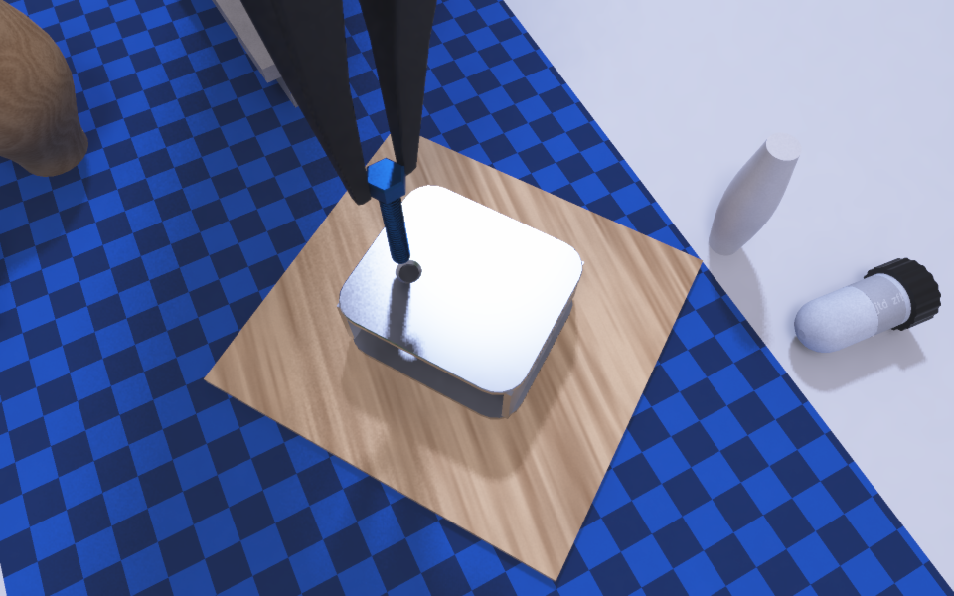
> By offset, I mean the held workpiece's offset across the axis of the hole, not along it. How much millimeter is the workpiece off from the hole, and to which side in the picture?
1.8 mm to the left
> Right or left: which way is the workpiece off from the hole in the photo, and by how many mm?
Left, 1.8 mm
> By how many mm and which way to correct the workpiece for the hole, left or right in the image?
1.8 mm right
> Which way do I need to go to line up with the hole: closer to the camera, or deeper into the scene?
Closer to the camera.
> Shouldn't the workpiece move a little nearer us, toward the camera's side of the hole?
Yes
